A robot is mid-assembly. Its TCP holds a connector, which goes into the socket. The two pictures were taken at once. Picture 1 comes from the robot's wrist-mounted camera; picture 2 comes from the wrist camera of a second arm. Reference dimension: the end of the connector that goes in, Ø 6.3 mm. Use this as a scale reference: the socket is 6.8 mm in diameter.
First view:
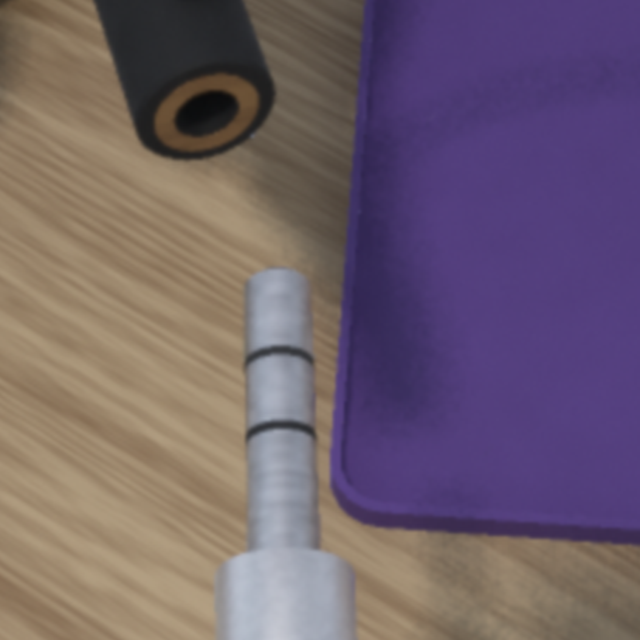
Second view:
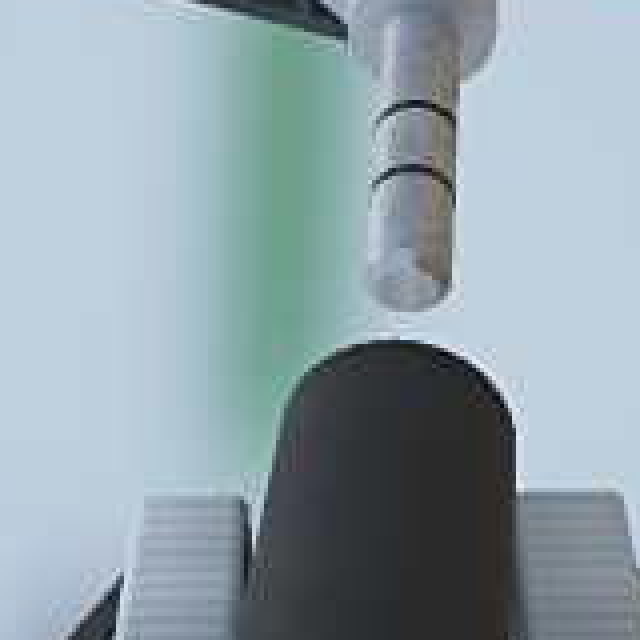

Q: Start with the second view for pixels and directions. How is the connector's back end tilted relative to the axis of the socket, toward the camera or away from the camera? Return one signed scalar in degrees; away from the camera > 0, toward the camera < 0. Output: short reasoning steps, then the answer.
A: Leading end at (407, 290)
30 mm back along its center line: (422, 33)
If it were straight, that would be at (428, 118)
The difference has a component of 89.0 px toward the camera
At about 11.33 px/mm, that's 89.0 / 11.33 = 7.9 mm
Its back end leans asin(7.9 / 30) = 15° that way, so its leading end points away from the camera
Final answer: -15
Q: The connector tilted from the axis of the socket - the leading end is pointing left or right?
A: right
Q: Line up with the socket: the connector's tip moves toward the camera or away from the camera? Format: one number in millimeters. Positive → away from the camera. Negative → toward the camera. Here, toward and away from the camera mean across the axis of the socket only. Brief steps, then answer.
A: The second view: leading end at (407, 290), socket at (397, 437)
The first view: leading end at (277, 280), socket at (206, 113)
Let g be the gap along the axis, d the offset away from the second view's camera, and s the offset to the right in the second view
s ≈ -0.6 mm
In the second view it looks 10.4 mm out along the axis: 0.54 g - 0.84 d = 10.4
In the first view it looks 16.1 mm out along the axis: 0.79 g + 0.03 d + 0.62 s = 16.1
Solving: g = 20.8 mm, d = 1.0 mm
Final answer: -1.0
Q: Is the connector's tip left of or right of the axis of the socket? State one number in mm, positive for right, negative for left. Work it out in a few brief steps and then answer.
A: Leading end at (407, 290), socket at (397, 437)
Gap along the axis ≈ 20.9 mm
Pushed straight in, it lands at (386, 451)
Its miss has a component of 9.4 px left
Scale that way ≈ 16.2 px/mm
Offset = 9.4 / 16.2 = 0.6 mm
Final answer: -0.6
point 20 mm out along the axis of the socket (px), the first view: (263, 278)
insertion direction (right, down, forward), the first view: [-0.28, -0.90, 0.34]
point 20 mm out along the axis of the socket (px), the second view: (416, 283)
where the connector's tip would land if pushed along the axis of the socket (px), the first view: (216, 106)
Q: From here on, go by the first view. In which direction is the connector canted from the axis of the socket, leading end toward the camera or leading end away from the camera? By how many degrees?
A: away, 3 degrees
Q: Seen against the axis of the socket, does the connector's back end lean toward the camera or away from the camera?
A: toward
